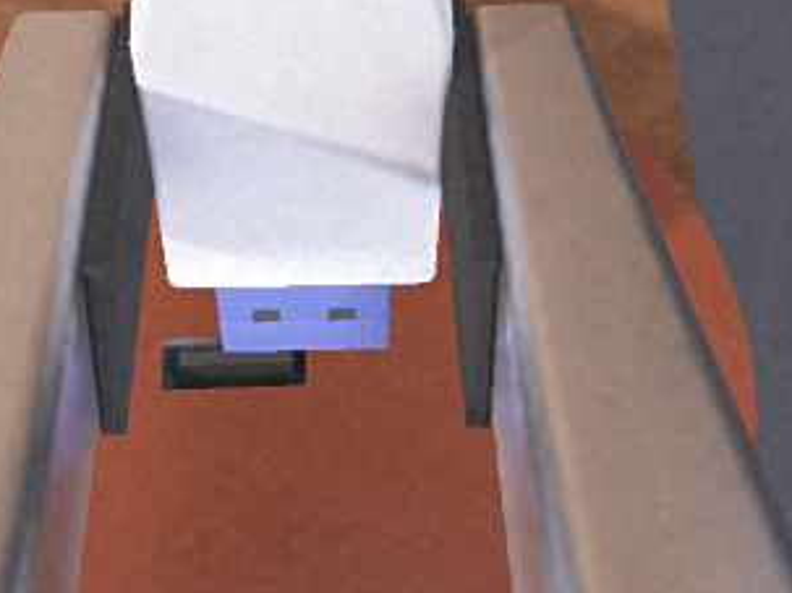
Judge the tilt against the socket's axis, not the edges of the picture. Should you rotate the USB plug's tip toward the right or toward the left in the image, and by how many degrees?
Toward the right, 2°
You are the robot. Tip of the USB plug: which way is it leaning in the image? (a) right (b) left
b
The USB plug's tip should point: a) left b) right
b
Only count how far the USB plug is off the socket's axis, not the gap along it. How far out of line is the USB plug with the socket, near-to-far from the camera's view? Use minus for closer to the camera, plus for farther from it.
-8 mm
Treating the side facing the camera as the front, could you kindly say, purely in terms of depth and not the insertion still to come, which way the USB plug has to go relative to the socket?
Toward the back
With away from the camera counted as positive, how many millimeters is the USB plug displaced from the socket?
-8 mm
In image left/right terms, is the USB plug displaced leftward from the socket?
No
